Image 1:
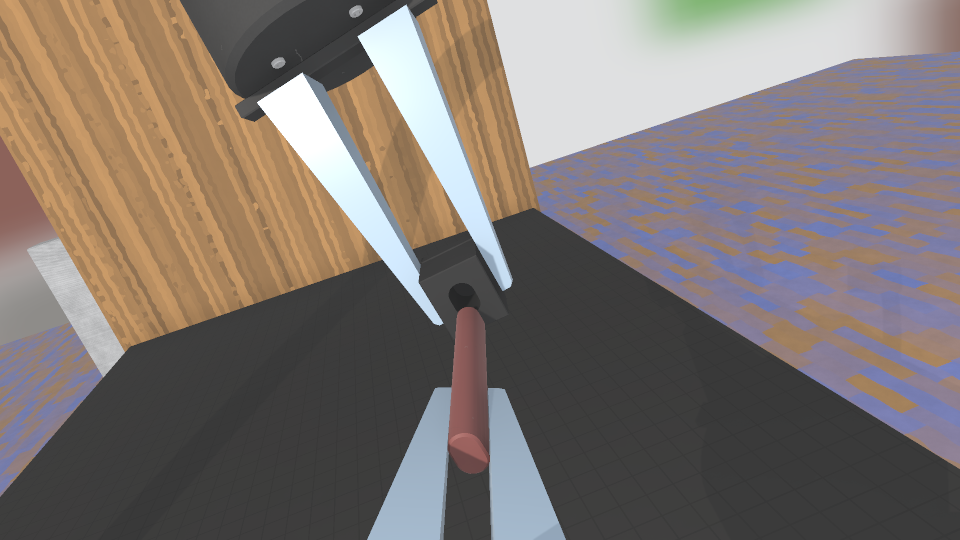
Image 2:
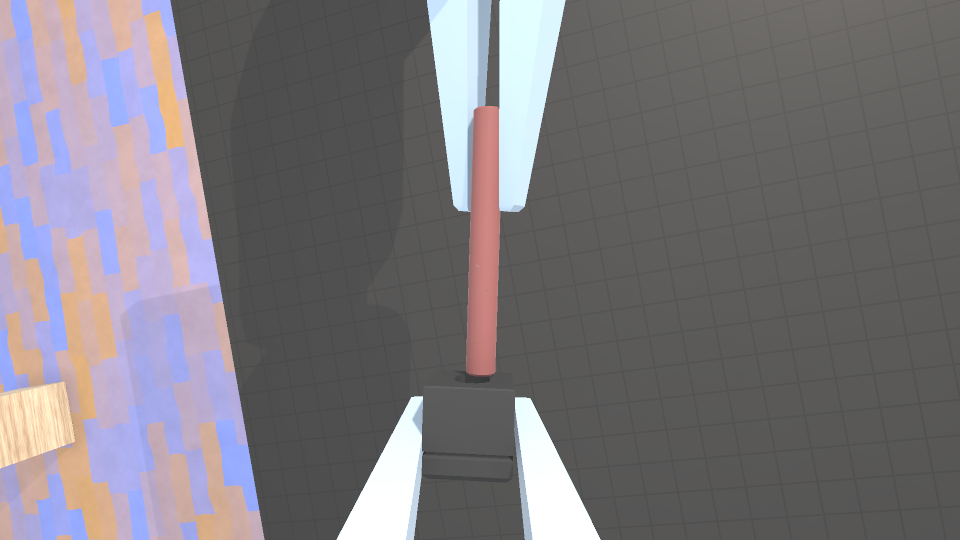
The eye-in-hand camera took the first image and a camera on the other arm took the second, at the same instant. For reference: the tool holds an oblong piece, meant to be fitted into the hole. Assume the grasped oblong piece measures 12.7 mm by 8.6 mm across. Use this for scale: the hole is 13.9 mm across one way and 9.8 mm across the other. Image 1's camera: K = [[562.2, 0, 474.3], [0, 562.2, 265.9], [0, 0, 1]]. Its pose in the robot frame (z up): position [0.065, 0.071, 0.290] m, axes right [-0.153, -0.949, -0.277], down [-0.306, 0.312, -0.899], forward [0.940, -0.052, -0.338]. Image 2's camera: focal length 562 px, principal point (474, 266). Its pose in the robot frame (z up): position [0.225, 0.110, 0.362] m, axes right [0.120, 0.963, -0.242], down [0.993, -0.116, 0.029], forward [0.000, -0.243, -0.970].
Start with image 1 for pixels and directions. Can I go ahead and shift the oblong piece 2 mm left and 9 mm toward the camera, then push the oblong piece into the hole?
No. Tilt the oblong piece's rear end 4° away from the camera, pivoting on its tip. Then make that move, and slide it straight in.

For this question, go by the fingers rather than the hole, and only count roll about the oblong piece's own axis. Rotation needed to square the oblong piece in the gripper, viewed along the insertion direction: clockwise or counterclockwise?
Clockwise

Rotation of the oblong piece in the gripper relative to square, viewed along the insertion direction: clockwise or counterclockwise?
Counterclockwise
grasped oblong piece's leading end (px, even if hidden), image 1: (471, 321)
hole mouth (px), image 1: (464, 299)
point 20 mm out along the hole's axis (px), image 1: (465, 326)
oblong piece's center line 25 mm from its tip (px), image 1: (470, 353)
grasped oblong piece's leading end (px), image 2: (480, 372)
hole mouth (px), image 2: (472, 378)
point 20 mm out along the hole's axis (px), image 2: (474, 307)
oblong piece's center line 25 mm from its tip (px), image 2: (483, 287)
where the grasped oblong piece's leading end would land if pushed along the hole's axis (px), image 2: (480, 374)
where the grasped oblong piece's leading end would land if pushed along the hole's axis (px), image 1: (471, 320)
